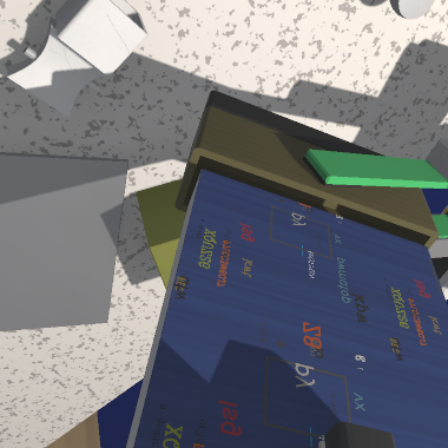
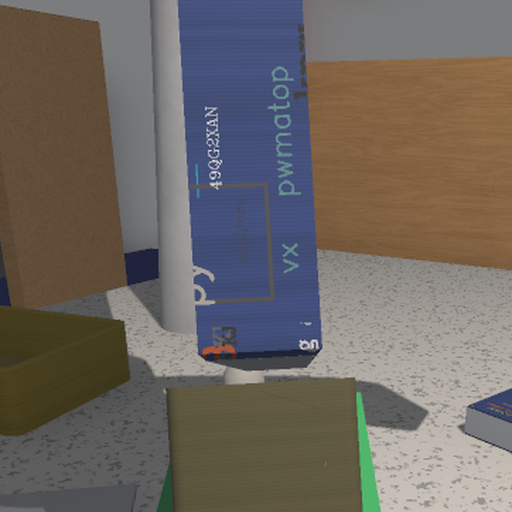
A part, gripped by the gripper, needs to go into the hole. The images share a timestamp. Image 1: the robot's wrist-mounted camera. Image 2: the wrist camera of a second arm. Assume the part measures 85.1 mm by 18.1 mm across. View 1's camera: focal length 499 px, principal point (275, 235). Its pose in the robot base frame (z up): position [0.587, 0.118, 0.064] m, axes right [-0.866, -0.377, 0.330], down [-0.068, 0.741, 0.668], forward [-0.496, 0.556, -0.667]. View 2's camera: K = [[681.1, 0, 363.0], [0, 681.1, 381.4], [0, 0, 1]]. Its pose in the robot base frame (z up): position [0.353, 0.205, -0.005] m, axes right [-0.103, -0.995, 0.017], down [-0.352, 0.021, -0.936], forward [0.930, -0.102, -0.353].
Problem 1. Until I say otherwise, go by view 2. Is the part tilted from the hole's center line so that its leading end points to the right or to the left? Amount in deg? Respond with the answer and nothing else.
0°
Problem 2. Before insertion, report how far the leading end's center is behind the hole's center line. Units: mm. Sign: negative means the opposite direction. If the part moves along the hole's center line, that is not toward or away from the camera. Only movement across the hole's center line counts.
0.0
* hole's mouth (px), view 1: (309, 221)
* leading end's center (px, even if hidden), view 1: (309, 227)
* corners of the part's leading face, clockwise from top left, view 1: (202, 170), (424, 246), (400, 276), (189, 207)
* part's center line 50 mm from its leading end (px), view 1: (317, 338)
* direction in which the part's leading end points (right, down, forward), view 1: [0.01, -0.63, 0.78]
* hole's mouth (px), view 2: (272, 382)
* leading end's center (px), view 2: (271, 365)
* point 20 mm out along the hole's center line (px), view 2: (266, 287)
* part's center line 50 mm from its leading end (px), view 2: (257, 125)
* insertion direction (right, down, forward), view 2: [0.06, 1.00, 0.00]
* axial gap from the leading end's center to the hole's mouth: 3.7 mm
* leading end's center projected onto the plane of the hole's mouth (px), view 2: (272, 382)
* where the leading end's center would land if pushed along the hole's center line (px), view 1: (309, 221)
